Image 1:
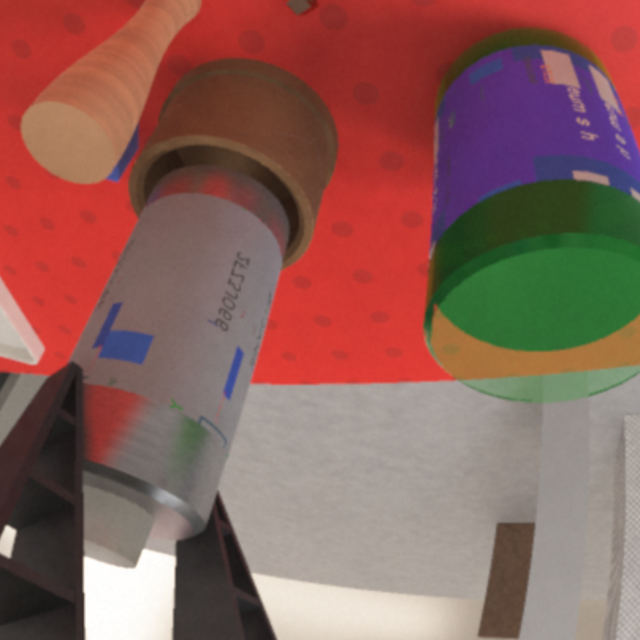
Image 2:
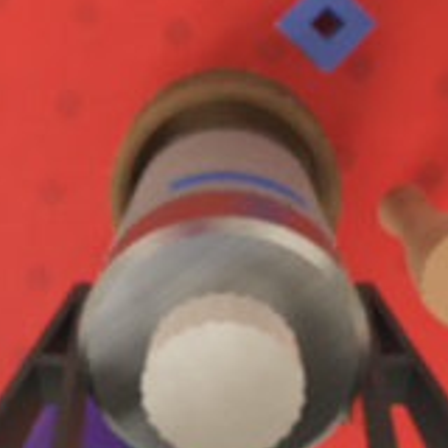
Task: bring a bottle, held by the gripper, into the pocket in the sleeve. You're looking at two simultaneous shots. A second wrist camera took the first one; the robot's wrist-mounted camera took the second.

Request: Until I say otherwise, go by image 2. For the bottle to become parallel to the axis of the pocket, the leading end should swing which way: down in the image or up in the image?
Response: Down
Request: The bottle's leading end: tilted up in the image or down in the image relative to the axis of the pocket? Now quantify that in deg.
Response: Up, 3°
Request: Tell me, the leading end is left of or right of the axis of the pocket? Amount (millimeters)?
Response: 0.0 mm
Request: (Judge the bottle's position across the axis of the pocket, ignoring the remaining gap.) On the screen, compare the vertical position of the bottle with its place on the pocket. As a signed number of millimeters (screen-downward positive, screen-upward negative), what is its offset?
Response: +1.5 mm
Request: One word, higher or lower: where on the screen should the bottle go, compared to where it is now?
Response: higher
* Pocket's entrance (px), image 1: (217, 213)
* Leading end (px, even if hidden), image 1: (219, 217)
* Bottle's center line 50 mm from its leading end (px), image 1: (172, 343)
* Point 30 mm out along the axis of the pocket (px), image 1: (188, 284)
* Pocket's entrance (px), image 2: (225, 198)
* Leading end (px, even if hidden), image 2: (225, 205)
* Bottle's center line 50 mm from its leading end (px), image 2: (224, 264)
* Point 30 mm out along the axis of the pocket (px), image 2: (225, 223)
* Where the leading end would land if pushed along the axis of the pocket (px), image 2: (225, 204)
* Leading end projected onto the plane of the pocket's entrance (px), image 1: (221, 212)
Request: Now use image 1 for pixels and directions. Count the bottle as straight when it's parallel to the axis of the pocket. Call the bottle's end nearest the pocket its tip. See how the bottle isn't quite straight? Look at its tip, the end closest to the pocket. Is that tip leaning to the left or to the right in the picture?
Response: Left
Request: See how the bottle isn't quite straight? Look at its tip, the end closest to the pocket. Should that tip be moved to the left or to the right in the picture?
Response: Right
